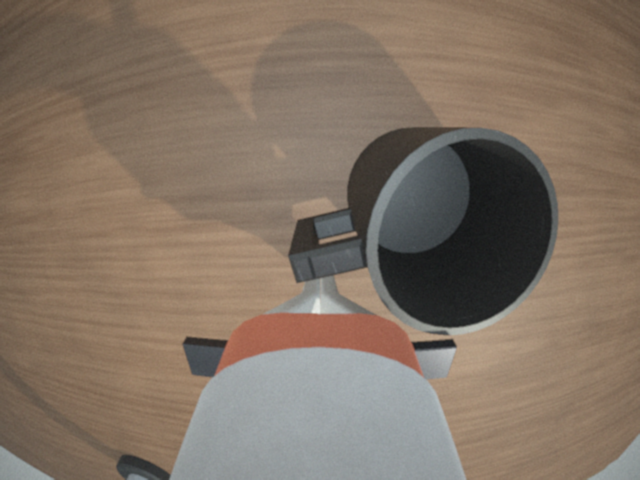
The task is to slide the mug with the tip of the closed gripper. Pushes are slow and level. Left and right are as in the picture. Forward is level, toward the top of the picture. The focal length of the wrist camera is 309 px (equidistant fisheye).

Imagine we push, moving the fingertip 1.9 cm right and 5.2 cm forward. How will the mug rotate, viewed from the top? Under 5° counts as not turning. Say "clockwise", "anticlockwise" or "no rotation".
clockwise

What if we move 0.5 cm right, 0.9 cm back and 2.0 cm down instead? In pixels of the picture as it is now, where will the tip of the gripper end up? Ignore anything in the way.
(327, 283)

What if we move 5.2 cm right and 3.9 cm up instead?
(433, 324)
